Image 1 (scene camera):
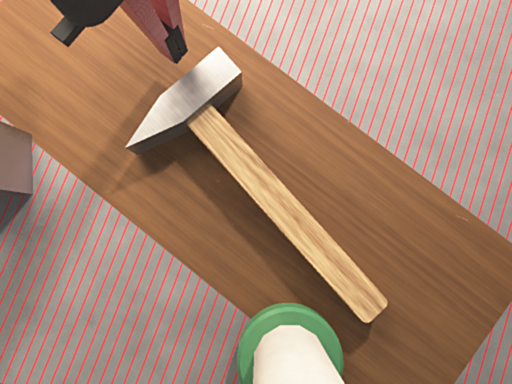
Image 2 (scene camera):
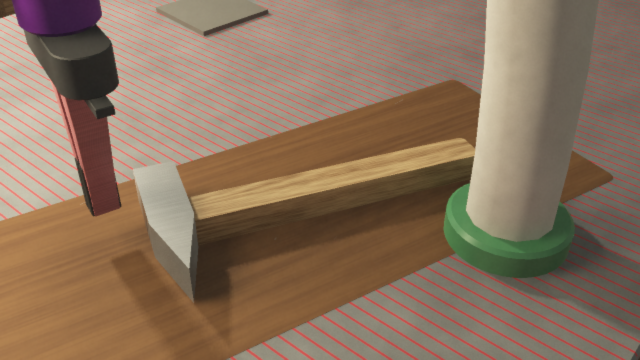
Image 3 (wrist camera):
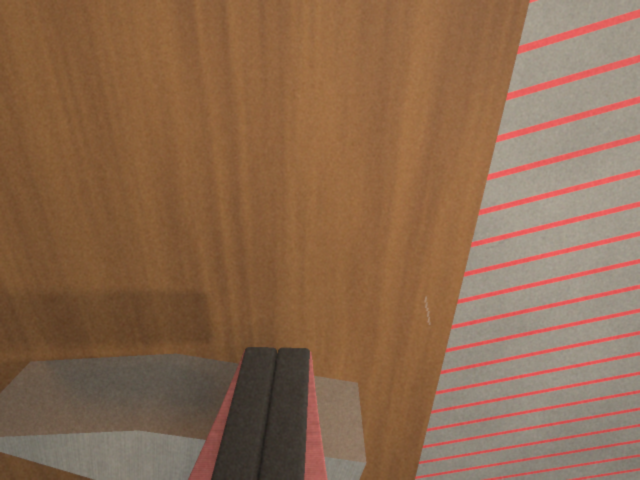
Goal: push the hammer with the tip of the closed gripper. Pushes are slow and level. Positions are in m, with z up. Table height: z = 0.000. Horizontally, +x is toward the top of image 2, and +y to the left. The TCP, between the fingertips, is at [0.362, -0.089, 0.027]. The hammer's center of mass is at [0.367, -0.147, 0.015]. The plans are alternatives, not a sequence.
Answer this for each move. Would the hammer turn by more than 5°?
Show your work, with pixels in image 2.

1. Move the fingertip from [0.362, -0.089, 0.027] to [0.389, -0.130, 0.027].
Center of mass: [189, 214]
Path: [103, 205] to [170, 183]
Looking along the push, its line passes 0.027 m left of the center of mass.
Pushing on the left turns it clockwise.
Answer: Yes.

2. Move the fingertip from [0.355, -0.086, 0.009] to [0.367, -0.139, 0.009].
Center of mass: [189, 214]
Path: [102, 232] to [179, 221]
Looking along the push, its line passes 0.002 m left of the center of mass.
That leaves almost no lever to turn it.
Answer: No.

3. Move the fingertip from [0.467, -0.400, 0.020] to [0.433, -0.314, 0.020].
Center of mass: [189, 214]
Path: [510, 137] to [413, 159]
Looking along the push, its line passes 0.001 m left of the center of mass.
That leaves almost no lever to turn it.
Answer: No.
